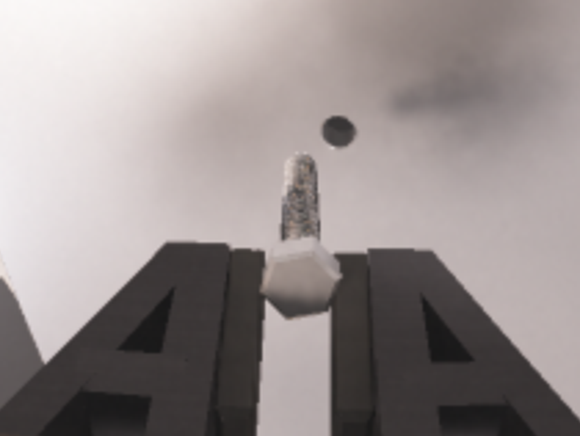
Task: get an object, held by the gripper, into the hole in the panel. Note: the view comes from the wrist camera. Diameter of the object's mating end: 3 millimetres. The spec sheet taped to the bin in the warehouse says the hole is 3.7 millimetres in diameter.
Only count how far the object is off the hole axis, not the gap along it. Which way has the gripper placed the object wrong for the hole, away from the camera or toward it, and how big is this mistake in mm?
Toward the camera, 3.3 mm.

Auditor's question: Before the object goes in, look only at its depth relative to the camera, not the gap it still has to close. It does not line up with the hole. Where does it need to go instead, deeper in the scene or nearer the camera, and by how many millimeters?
Deeper in the scene, 3.3 mm

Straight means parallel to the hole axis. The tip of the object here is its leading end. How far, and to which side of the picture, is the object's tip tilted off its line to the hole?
5° to the left

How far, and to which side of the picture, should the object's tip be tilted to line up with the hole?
5° to the right

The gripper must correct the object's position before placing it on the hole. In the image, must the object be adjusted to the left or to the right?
To the right

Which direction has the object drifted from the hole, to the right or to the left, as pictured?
It has drifted to the left.

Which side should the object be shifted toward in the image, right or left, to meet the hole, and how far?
Right, 2.8 mm

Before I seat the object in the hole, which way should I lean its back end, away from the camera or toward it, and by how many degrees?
Away from the camera, by 10 degrees.
